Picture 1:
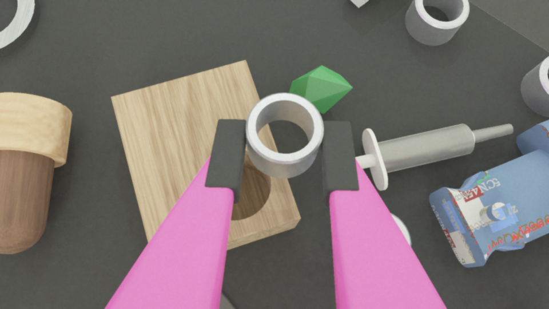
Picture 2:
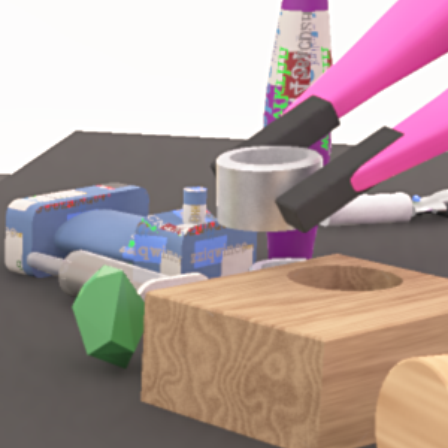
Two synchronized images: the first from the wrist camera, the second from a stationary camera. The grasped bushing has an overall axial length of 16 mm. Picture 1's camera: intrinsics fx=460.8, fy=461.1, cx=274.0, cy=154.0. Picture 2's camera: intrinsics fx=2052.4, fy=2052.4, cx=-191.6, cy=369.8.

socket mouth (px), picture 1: [234, 183]
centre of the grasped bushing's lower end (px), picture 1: [282, 144]
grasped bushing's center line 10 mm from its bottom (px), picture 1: [283, 133]
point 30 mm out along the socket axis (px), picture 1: [231, 163]
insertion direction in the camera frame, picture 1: [-0.05, 0.28, 0.96]
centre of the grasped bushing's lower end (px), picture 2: [269, 218]
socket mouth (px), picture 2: [344, 278]
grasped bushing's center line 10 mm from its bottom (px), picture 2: [269, 180]
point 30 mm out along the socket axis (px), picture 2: [352, 159]
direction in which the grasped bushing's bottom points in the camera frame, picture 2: [0.07, 0.95, 0.30]
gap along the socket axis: 12.5 mm
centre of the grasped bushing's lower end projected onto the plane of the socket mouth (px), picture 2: [266, 266]
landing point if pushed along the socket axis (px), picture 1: [280, 154]

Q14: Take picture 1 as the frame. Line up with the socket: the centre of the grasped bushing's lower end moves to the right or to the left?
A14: left

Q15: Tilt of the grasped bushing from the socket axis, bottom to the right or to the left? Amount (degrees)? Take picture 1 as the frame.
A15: 0 deg

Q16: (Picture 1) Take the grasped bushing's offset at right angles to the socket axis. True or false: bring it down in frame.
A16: True

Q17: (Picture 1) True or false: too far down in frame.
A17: False

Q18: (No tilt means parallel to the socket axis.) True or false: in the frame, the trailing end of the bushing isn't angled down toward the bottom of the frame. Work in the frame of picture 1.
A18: True
